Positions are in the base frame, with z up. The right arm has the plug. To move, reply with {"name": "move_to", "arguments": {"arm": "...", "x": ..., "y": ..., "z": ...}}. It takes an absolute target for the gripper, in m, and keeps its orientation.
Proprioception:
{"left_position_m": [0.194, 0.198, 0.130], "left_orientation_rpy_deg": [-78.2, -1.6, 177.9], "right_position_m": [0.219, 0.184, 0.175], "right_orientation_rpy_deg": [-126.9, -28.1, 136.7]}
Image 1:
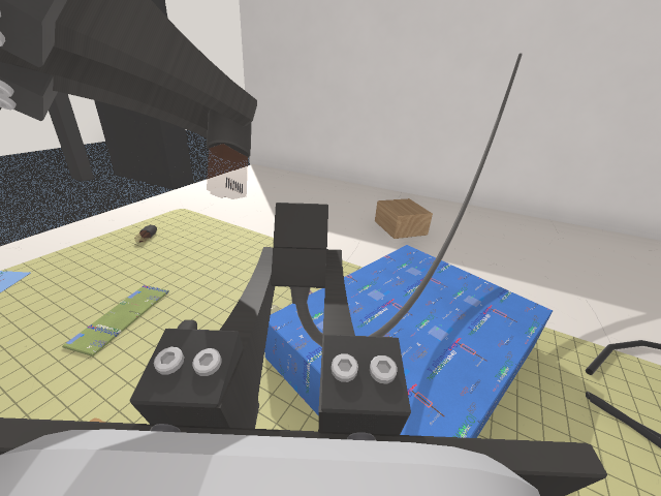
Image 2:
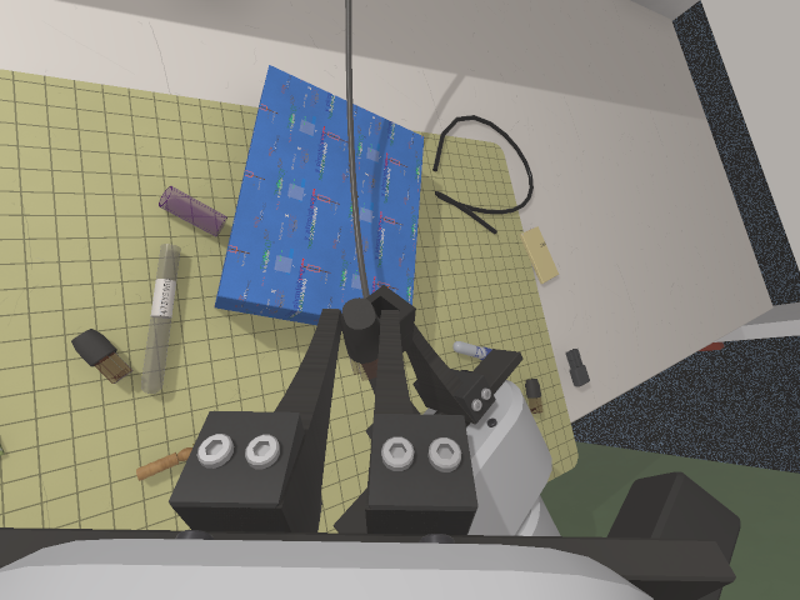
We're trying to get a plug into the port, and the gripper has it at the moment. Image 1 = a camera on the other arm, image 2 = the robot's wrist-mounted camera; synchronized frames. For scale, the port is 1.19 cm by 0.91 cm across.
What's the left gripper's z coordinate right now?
0.130 m
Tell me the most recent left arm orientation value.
[-78.2, -1.6, 177.9]
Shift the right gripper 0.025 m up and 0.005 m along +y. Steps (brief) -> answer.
Now at [0.219, 0.184, 0.175]
Move by [0.000, 0.005, 0.025]
x: 0.219 + 0.000 = 0.219
y: 0.184 + 0.005 = 0.189
z: 0.175 + 0.025 = 0.200
So: {"name": "move_to", "arguments": {"arm": "right", "x": 0.219, "y": 0.189, "z": 0.200}}
